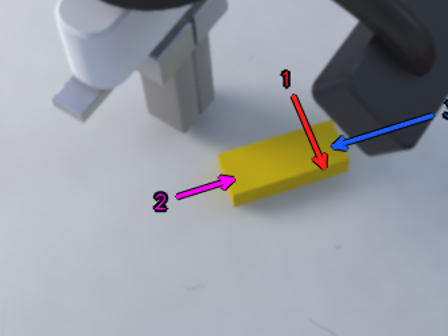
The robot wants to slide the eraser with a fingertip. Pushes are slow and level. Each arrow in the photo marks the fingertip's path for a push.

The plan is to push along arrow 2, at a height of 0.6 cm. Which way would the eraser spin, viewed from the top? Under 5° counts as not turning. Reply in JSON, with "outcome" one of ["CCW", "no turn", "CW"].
{"outcome": "no turn"}
